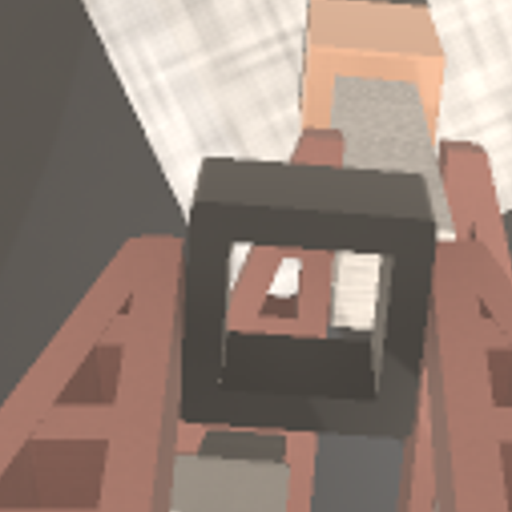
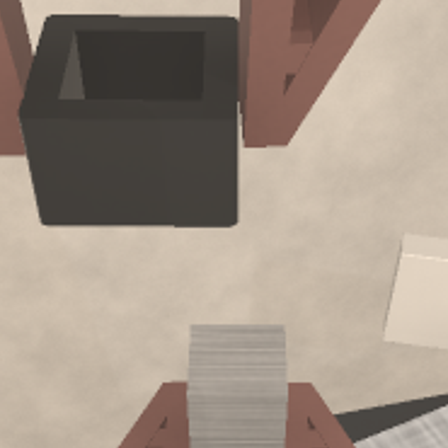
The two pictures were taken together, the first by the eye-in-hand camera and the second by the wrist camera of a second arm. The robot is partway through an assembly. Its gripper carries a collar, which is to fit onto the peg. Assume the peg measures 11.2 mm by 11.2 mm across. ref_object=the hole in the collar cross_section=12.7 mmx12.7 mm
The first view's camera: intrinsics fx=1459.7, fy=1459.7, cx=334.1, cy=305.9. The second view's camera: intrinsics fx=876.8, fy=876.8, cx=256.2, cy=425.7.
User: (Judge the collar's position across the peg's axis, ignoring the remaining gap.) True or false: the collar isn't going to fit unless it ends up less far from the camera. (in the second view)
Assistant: True
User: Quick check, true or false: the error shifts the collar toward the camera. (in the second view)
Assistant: False
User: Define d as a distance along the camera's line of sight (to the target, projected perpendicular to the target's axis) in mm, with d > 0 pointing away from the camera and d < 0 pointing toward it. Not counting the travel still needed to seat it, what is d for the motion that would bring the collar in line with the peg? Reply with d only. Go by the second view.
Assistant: -9
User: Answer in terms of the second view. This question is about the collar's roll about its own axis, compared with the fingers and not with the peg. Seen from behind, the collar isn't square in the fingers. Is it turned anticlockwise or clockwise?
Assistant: clockwise
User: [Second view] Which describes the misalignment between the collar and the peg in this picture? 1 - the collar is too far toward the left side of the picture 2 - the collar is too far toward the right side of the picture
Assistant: 1
